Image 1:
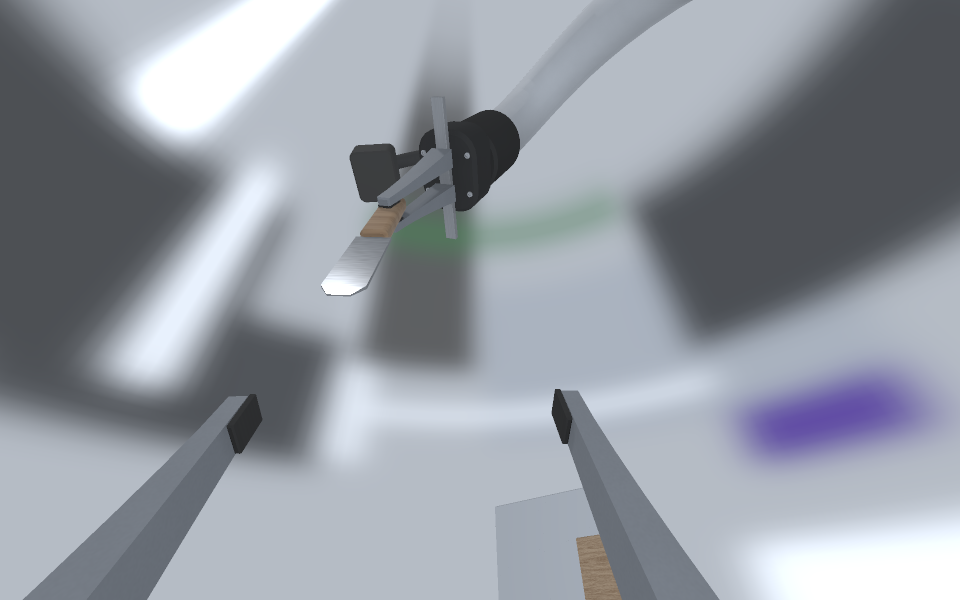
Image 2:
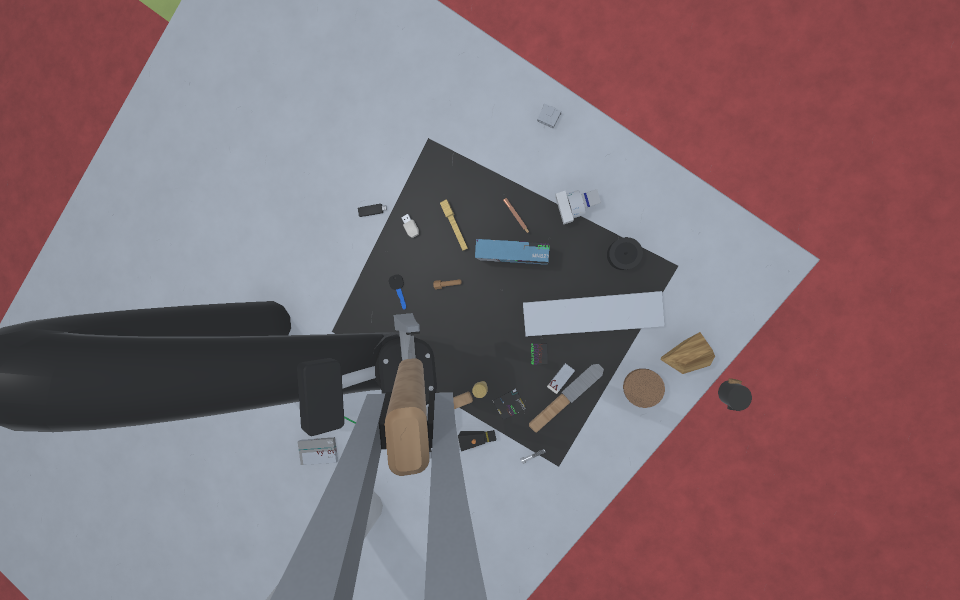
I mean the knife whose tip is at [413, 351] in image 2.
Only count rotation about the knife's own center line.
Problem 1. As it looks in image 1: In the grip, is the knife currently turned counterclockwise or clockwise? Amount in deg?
4.5° clockwise
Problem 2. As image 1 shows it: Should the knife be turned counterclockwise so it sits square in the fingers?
Yes
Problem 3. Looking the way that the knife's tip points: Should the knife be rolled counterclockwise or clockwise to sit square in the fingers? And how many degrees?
4.5° clockwise
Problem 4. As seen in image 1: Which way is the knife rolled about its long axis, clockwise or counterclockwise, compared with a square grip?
Clockwise
